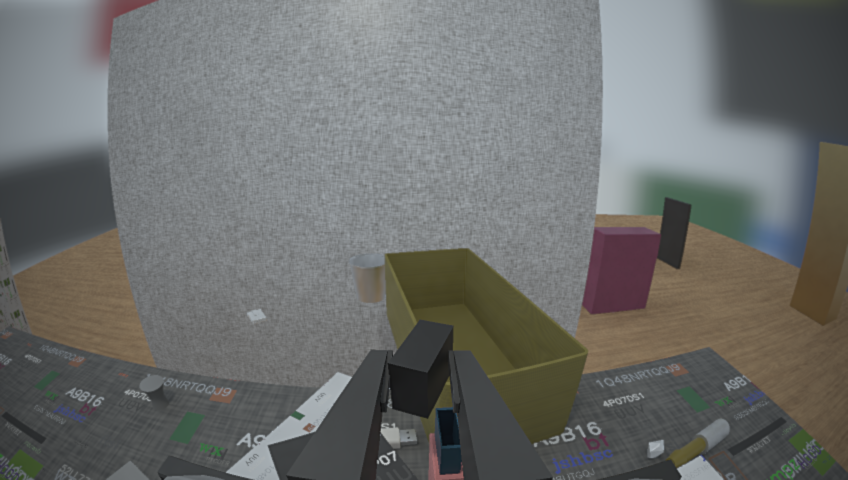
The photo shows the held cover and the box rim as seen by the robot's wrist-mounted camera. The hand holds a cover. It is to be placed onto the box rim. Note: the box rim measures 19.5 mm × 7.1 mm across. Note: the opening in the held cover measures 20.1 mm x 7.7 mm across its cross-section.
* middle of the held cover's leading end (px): [424, 389]
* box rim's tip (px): [448, 426]
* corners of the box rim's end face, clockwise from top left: [435, 408], [455, 406], [463, 447], [441, 448]
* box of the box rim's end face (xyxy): [435, 406, 463, 448]
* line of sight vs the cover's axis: 46°
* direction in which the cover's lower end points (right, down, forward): [0.02, 0.94, 0.33]
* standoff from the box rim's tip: 14 mm
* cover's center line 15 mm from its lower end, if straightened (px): [424, 351]
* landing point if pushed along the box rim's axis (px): [423, 419]
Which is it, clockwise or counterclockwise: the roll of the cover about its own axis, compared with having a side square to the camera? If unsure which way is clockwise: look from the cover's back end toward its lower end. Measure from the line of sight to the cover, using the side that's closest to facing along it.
clockwise
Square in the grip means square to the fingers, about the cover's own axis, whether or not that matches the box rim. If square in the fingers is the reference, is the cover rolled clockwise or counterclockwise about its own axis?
clockwise
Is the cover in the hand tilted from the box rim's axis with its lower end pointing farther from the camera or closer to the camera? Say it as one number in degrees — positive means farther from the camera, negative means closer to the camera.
3
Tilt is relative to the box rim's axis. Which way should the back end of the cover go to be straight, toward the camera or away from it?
Away from the camera, by 3°.
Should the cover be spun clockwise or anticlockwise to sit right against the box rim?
anticlockwise
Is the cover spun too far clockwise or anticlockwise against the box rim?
clockwise
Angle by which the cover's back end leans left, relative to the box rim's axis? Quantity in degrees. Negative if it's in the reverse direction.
1
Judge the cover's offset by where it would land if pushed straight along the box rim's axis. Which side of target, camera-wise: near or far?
Far.
